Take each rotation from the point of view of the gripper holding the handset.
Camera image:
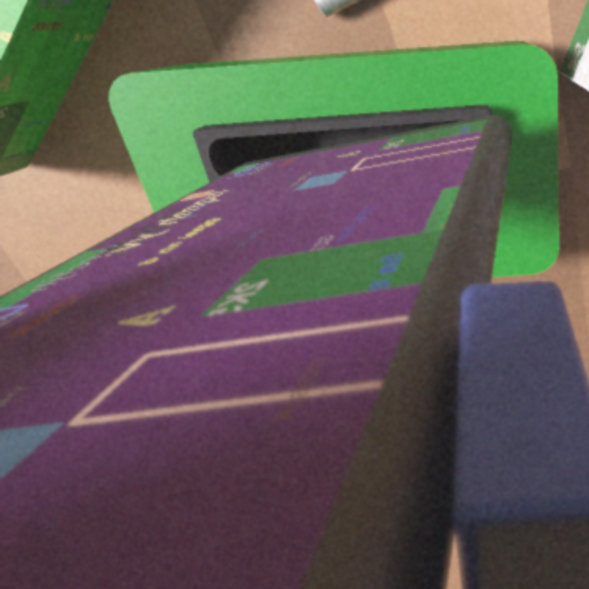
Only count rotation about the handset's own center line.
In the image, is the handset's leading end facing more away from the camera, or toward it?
Away

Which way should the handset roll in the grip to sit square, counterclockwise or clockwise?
Clockwise
